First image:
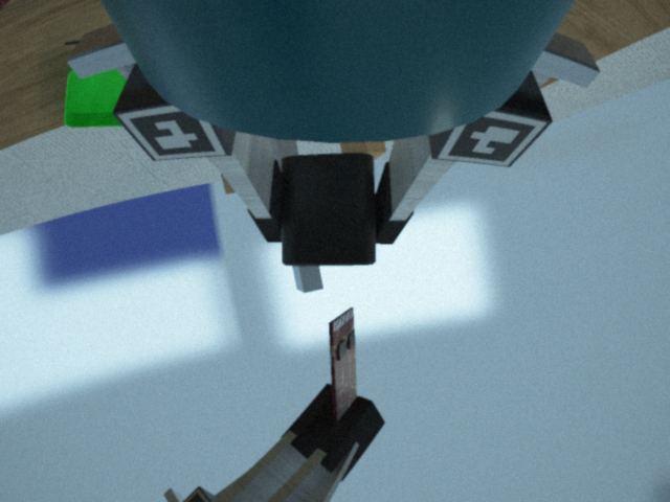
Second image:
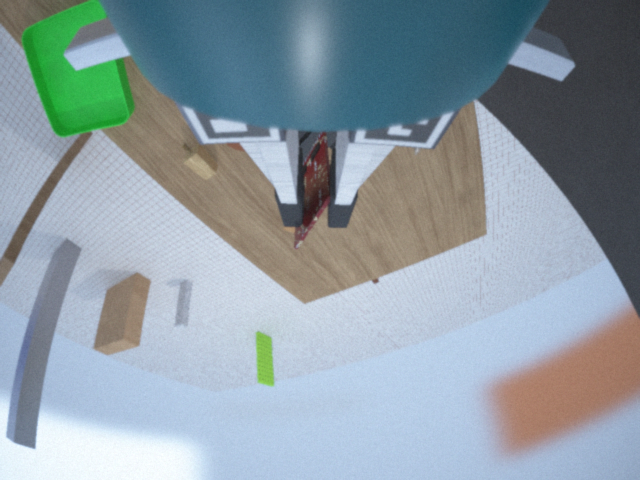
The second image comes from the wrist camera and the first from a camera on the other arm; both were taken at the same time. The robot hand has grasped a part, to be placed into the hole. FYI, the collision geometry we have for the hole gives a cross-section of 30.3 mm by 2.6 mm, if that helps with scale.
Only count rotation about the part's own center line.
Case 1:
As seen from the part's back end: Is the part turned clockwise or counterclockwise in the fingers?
clockwise
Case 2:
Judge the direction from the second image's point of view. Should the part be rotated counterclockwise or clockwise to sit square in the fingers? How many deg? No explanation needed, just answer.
26° counterclockwise
